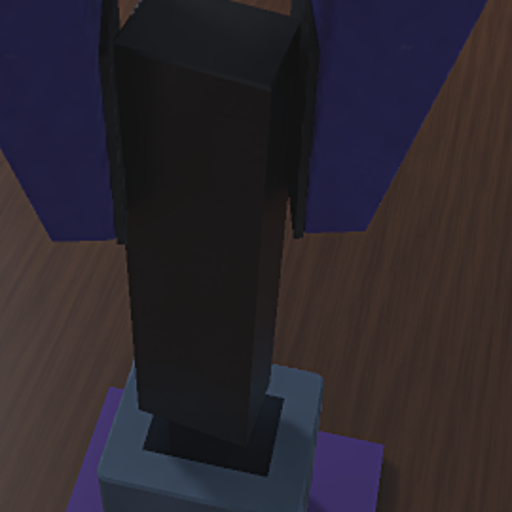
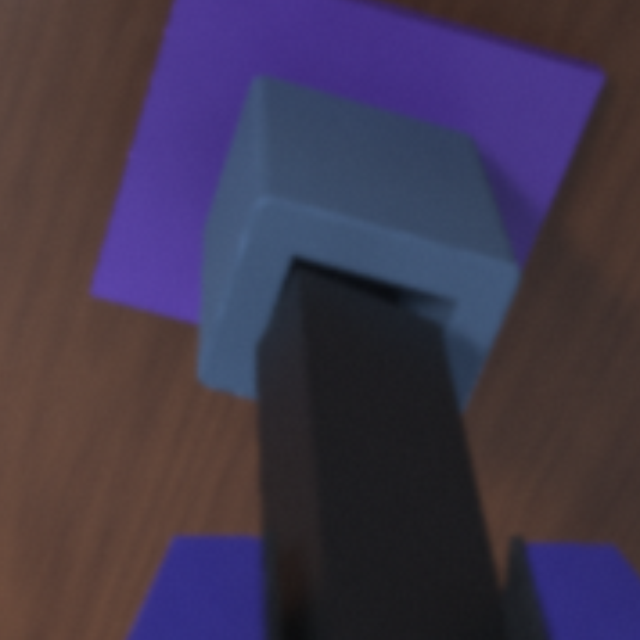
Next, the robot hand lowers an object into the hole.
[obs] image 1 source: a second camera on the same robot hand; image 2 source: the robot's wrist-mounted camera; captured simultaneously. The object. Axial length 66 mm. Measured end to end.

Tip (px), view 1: [205, 396]
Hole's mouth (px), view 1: [214, 423]
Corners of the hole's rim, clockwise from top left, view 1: [166, 373], [284, 398], [267, 477], [142, 449]
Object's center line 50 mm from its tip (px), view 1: [207, 150]
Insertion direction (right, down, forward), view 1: [-0.03, 0.74, 0.67]
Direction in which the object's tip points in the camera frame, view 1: [-0.04, 0.72, 0.70]
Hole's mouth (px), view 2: [356, 328]
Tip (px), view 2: [346, 334]
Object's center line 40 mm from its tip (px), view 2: [381, 596]
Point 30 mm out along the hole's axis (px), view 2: [378, 494]
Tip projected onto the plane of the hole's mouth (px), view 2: [344, 314]
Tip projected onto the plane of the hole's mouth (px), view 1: [205, 413]
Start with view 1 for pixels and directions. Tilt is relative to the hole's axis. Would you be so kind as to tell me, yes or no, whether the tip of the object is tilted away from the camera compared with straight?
Yes
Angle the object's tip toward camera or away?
toward
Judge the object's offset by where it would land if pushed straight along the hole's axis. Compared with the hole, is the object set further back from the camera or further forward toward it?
Further back
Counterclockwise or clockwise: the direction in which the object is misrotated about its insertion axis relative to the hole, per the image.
clockwise
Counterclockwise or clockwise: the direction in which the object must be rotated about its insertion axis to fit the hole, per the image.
counterclockwise
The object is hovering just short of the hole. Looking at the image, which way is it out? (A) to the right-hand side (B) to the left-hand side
B
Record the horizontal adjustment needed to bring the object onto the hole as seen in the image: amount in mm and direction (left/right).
1.3 mm right
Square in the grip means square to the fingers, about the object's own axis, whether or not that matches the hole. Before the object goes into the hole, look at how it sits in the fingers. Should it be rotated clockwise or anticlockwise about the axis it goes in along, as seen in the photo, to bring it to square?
It should be rotated anticlockwise.
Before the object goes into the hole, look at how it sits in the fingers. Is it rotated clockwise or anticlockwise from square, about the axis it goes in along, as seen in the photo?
It's rotated clockwise from square.
